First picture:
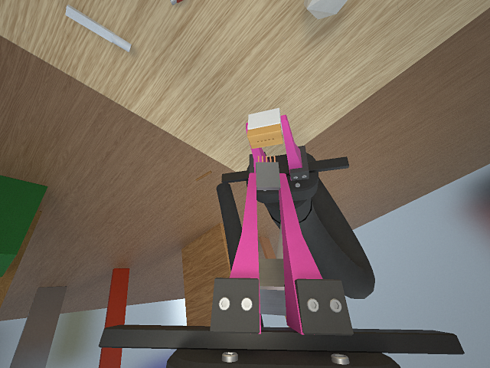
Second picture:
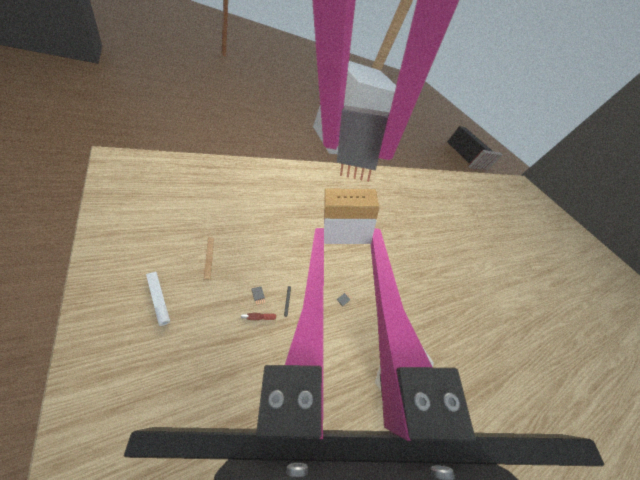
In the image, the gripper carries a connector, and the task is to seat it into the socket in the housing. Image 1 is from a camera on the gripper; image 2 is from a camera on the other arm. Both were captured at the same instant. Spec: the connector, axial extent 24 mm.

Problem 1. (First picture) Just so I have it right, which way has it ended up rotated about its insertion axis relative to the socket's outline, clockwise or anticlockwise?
Clockwise

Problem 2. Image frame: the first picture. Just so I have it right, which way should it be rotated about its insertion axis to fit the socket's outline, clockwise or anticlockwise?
Anticlockwise
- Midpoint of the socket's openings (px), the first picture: (265,140)
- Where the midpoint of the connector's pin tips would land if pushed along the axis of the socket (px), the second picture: (351,201)
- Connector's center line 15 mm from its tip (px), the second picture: (361,139)
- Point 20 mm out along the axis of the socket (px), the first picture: (265,164)

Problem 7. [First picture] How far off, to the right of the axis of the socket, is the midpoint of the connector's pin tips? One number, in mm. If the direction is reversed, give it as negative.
0.5
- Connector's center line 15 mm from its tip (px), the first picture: (267,175)
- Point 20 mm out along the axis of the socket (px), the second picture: (356,151)
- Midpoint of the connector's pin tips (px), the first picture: (266,156)

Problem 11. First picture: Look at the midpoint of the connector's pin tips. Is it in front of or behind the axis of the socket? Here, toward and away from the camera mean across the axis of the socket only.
Behind

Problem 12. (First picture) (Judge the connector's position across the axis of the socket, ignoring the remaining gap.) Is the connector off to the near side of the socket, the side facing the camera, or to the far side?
far
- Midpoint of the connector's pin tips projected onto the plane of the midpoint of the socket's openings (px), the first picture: (266,143)
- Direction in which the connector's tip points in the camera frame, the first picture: [0.01, -0.85, 0.52]
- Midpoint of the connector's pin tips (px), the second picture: (354,178)
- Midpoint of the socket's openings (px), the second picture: (351,196)

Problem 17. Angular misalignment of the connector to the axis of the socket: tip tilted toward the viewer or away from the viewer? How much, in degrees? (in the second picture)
2° away

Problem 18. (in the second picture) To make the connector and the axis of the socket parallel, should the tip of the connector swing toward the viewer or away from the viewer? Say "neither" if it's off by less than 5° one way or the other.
neither
